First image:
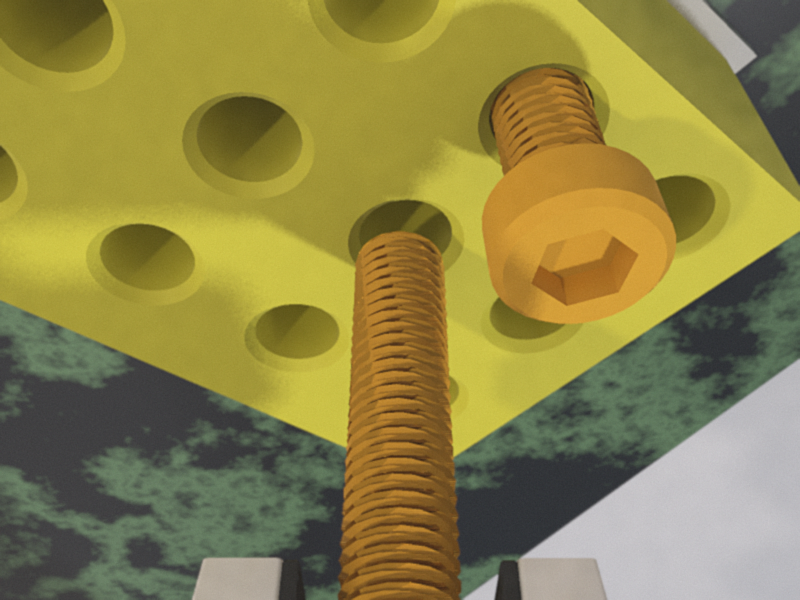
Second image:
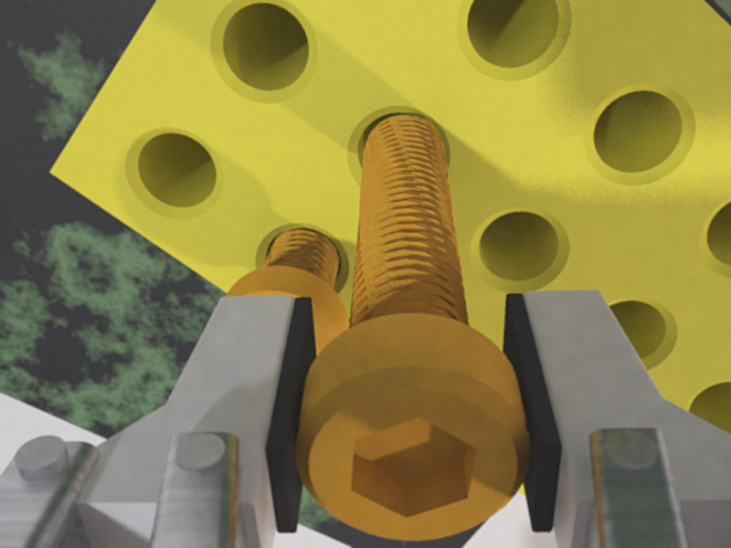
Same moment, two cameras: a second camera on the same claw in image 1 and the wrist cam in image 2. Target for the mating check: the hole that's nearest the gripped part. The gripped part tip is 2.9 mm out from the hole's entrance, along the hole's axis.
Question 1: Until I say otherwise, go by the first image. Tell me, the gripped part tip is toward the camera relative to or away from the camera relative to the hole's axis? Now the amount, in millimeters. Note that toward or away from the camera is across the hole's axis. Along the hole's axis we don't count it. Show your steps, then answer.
The first image: tip at [399, 262], hole at [406, 243]
The second image: tip at [404, 151], hole at [398, 156]
Let g be the gap along the axis, d the offset away from the first image's camera, and s the offset to the right in the first image
s ≈ -1.4 mm
In the first image it looks 3.4 mm out along the axis: 0.68 g + 0.73 d = 3.4
In the second image it looks -1.0 mm out along the axis: 0.36 g - 0.92 d + 0.17 s = -1.0
Solving: g = 2.9 mm, d = 2.0 mm
Answer: Away, 2.0 mm
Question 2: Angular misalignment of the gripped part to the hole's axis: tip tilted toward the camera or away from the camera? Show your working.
Tip at [399, 262]
50 mm back along its center line: [399, 507]
If it were straight, that would be at [416, 513]
The difference has a component of 6.4 px toward the camera
At about 3.68 px/mm, that's 6.4 / 3.68 = 1.7 mm
Its rear end leans asin(1.7 / 50) = 2° that way, so its tip points away from the camera
Answer: Away
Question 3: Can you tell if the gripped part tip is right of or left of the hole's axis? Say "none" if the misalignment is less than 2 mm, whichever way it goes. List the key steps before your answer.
Tip at [399, 262], hole at [406, 243]
Gap along the axis ≈ 2.9 mm
Pushed straight in, it lands at [399, 251]
Its miss has a component of 7.7 px left
Scale that way ≈ 5.55 px/mm
Offset = 7.7 / 5.55 = 1.4 mm
Answer: none
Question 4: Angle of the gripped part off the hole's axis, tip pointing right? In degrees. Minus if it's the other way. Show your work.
Tip at [399, 262]
50 mm back along its center line: [399, 507]
If it were straight, that would be at [416, 513]
The difference has a component of 16.0 px left
At about 7.24 px/mm, that's 16.0 / 7.24 = 2.2 mm
Its rear end leans asin(2.2 / 50) = 3° that way, so its tip points right
Answer: 3
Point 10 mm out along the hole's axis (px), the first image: [409, 282]
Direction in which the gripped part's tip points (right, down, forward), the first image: [0.00, -0.70, 0.71]
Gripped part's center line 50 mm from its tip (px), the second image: [407, 285]
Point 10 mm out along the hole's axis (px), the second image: [396, 174]
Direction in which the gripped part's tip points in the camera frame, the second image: [0.03, -0.52, 0.86]
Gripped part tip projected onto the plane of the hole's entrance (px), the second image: [404, 146]
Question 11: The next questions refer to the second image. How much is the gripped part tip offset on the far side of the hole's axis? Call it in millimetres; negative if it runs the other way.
-2.2
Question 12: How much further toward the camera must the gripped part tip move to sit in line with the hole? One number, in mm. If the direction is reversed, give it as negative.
-2.2
